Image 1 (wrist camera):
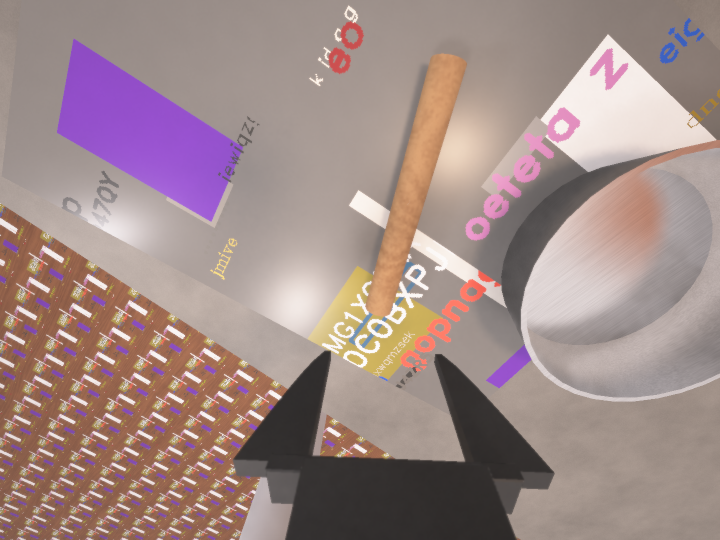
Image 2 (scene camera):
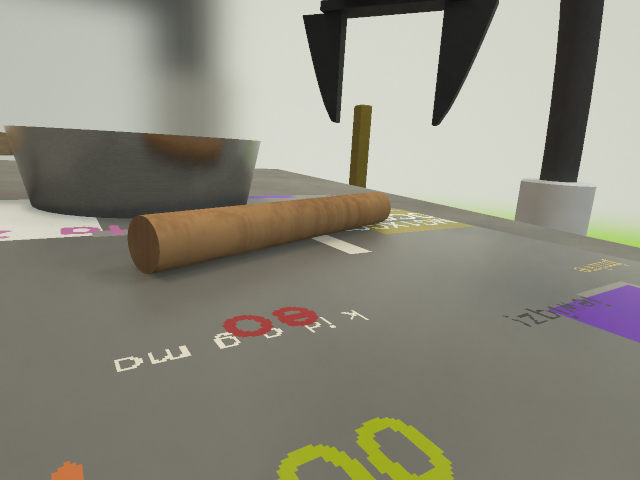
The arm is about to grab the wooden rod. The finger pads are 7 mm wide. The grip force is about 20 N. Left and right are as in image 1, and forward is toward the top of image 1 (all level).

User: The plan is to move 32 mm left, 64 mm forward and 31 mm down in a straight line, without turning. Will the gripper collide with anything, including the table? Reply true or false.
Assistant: false
